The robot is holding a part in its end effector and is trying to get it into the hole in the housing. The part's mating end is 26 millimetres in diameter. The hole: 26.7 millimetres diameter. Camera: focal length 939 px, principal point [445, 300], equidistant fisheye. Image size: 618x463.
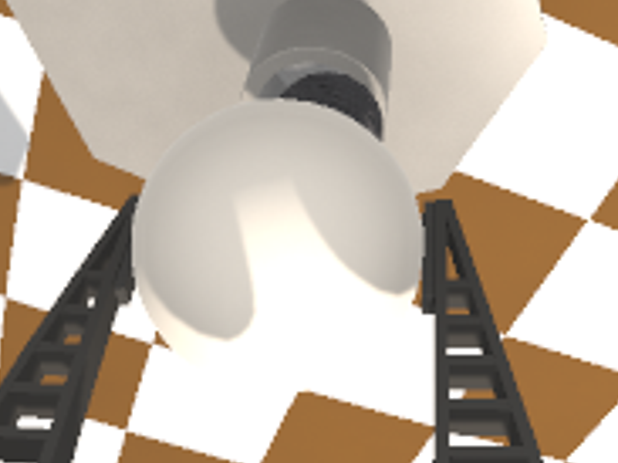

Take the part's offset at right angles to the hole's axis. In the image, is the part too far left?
No

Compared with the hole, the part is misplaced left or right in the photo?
Right

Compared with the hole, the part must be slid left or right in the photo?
Left

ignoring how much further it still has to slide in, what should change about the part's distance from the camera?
make it farther

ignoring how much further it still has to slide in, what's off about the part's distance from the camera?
it's too close

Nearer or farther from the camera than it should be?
nearer

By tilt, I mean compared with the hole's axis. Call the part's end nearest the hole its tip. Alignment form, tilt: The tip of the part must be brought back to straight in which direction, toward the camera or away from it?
The tip must be brought back 10° toward the camera.

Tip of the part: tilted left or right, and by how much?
Right by 6°

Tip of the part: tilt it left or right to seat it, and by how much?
Left by 6°
